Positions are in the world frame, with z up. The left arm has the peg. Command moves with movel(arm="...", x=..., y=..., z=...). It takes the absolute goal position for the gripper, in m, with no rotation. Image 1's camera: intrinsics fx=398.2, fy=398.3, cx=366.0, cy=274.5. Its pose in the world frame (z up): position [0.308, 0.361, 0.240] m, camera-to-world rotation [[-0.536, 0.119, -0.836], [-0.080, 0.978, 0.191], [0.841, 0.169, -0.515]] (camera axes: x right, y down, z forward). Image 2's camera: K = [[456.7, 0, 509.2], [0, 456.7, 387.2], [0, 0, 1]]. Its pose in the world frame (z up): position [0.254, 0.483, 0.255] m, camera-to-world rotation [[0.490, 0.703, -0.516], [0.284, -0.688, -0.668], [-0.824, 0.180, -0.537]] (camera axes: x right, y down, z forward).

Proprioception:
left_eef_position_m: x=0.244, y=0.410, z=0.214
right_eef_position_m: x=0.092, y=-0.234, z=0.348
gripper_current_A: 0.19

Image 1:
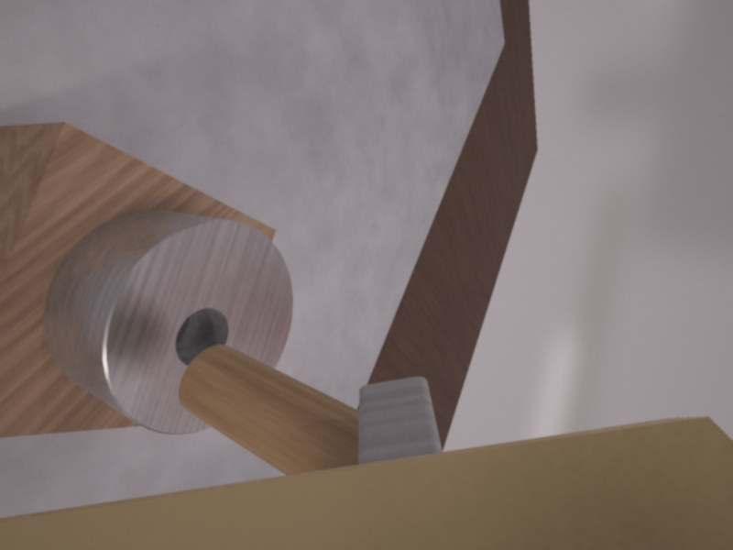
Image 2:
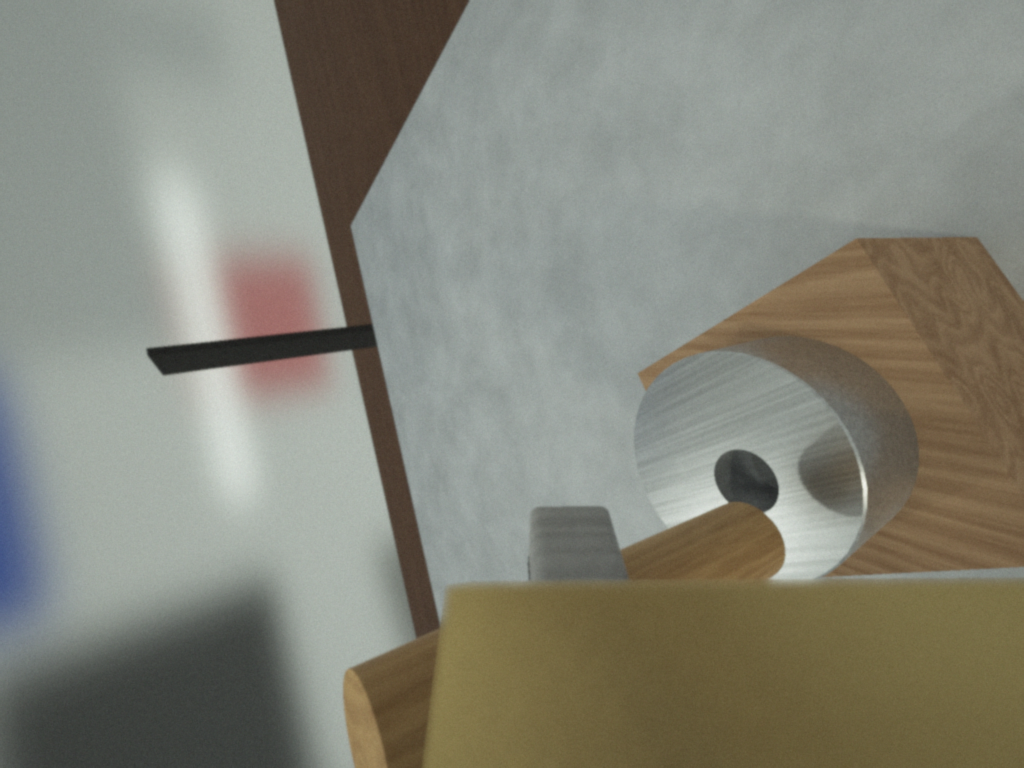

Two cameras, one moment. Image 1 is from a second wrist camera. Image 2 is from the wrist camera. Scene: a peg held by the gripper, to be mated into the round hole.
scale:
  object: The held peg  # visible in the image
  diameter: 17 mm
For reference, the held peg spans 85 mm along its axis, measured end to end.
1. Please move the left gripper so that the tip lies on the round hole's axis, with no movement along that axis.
movel(arm="left", x=0.233, y=0.407, z=0.214)
